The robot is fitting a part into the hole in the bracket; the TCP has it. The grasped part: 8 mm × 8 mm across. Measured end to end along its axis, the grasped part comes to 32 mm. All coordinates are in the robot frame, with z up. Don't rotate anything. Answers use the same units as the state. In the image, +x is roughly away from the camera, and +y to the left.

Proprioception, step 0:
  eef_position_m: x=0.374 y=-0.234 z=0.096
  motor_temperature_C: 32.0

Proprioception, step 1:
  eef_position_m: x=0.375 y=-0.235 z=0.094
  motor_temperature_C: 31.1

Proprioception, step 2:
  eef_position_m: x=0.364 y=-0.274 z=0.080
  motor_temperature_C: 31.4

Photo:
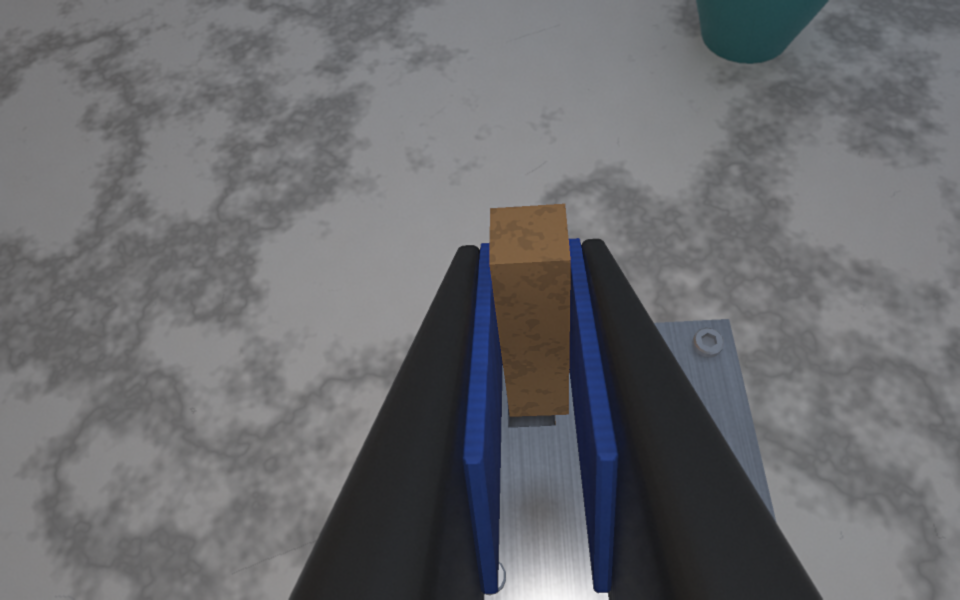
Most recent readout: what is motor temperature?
31.4 C
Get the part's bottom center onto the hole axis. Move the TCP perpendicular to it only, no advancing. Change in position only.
x=0.012 y=0.001 z=0.000
